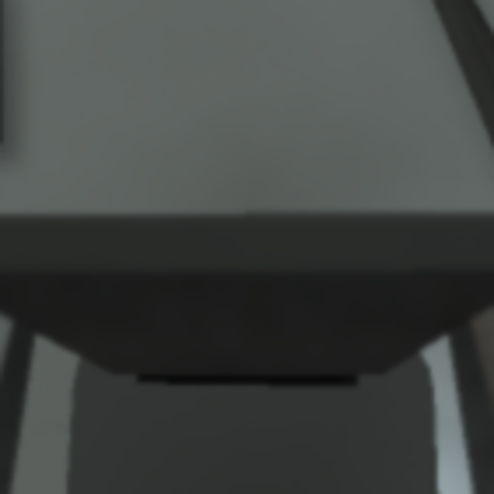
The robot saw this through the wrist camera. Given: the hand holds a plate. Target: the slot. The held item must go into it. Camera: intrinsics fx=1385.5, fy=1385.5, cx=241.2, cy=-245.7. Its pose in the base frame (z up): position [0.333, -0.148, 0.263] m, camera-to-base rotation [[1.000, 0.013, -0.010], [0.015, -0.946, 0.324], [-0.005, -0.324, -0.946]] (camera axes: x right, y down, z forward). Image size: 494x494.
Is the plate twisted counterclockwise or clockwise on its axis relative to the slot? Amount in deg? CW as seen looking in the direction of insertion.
1° counterclockwise
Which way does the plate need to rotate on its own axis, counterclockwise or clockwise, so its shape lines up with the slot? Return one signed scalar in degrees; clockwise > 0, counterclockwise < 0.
1
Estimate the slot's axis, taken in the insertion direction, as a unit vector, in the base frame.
[0.00, -0.12, -0.99]
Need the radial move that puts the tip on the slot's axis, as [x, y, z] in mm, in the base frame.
[0.1, -0.1, 0.0]
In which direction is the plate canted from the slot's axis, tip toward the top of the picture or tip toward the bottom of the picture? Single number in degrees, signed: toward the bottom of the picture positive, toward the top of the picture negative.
1
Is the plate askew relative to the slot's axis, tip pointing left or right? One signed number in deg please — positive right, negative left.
0
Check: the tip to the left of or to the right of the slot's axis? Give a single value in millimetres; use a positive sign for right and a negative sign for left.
0
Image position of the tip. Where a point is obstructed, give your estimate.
(248, 359)
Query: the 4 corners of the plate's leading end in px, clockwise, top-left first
(113, 345), (383, 345), (384, 374), (112, 374)
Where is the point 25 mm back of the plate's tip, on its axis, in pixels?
(246, 344)
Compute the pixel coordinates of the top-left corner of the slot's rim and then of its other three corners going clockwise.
(138, 358), (359, 361), (359, 387), (137, 383)
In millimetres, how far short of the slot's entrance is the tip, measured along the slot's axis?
Can't tell exactly when looking along the axis: roughly 26 to 49 mm. A side view would help.
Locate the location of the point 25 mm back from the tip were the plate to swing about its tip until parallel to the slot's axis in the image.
(248, 349)
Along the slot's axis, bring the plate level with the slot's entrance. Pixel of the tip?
(248, 371)
